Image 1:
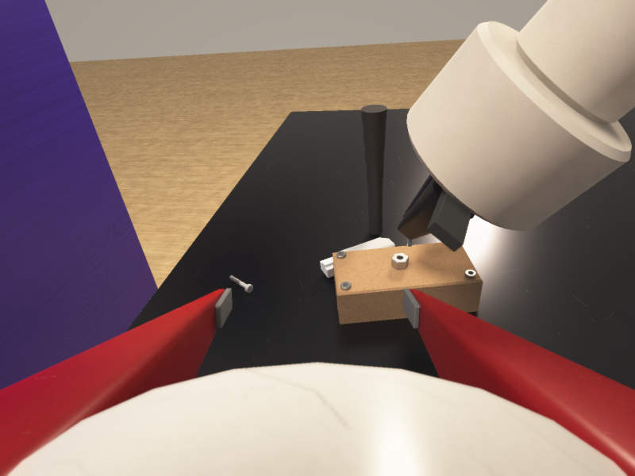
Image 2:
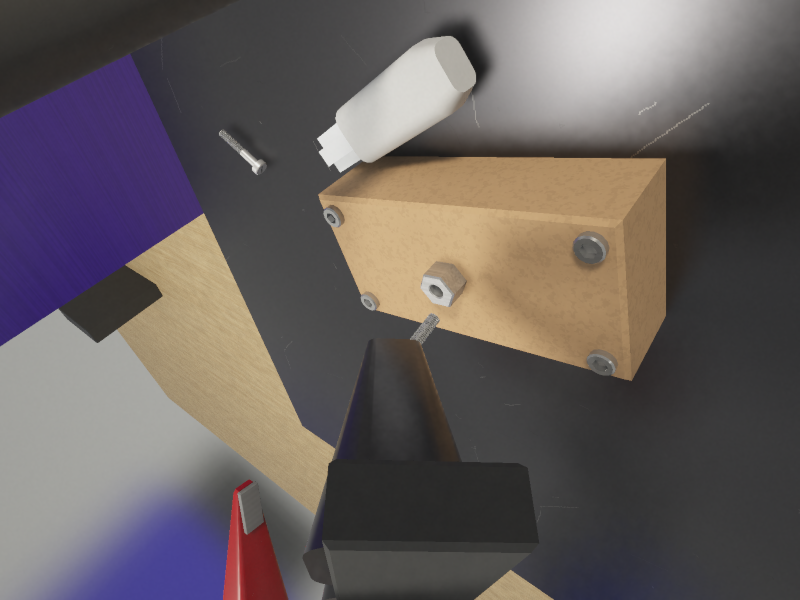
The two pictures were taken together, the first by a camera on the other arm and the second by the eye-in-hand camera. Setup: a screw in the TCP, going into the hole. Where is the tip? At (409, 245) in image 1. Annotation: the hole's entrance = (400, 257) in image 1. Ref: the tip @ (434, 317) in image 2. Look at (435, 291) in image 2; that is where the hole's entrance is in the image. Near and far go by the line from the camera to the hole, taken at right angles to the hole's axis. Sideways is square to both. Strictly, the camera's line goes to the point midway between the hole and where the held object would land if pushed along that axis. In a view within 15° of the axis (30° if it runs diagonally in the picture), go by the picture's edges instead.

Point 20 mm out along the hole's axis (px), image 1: (400, 229)
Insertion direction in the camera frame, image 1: [0.09, 0.83, 0.56]
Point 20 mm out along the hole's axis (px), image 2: (386, 345)
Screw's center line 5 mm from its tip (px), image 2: (422, 332)
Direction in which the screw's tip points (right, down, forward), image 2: [0.57, -0.69, 0.45]
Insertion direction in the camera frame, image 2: [0.60, -0.61, 0.52]
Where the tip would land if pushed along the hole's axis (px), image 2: (454, 295)
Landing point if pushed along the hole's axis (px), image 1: (409, 256)
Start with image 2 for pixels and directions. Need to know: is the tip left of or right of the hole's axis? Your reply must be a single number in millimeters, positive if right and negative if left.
4
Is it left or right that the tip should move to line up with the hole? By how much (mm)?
Left, 4 mm
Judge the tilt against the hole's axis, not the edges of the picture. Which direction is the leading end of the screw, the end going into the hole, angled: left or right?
left
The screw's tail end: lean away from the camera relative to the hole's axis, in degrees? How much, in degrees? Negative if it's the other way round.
5
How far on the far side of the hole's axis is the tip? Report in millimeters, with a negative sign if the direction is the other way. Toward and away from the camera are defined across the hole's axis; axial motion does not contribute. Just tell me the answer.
-4
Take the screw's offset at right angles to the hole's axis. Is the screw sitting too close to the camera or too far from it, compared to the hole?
Too close
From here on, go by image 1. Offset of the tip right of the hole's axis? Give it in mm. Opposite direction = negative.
5
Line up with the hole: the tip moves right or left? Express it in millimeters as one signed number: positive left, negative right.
5
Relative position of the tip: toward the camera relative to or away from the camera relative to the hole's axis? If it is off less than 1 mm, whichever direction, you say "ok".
Away
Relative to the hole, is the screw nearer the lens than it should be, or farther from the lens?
Farther
